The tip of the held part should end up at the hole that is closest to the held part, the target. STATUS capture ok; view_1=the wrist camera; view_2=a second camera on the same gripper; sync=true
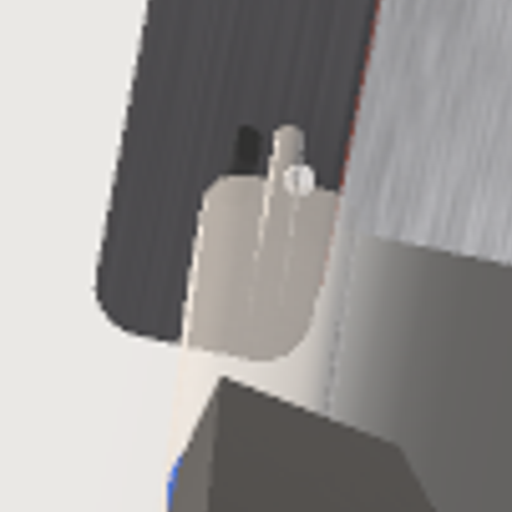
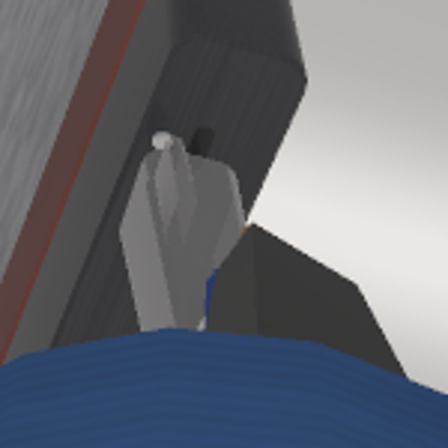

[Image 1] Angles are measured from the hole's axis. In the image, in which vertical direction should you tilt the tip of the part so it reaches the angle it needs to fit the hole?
Down

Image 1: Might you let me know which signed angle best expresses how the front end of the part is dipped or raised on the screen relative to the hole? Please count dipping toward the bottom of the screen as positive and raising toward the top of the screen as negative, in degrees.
-15°

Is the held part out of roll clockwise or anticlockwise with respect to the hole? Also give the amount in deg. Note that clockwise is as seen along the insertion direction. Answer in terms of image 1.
1° anticlockwise

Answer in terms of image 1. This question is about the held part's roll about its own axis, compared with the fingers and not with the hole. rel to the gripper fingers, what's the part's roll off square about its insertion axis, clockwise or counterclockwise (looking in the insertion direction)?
counterclockwise

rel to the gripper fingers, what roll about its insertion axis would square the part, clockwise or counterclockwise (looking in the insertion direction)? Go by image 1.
clockwise

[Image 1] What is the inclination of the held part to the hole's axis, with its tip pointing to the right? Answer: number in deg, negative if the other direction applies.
0

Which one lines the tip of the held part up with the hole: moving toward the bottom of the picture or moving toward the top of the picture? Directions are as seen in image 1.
down

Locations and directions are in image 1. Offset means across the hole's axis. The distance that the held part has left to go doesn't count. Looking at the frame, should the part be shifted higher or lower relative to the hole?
Lower

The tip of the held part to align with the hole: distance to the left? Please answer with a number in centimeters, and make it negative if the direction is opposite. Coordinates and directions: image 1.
0.3

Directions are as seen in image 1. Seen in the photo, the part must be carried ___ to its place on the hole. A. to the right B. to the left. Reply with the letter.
B
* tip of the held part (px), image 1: (285, 160)
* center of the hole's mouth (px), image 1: (241, 167)
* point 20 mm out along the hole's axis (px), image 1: (212, 252)
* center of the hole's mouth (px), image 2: (198, 149)
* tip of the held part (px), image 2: (168, 160)
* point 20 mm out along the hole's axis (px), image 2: (209, 279)
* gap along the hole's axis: 0.1 cm
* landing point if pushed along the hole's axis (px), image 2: (168, 152)
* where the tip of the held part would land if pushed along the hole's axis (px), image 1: (286, 156)
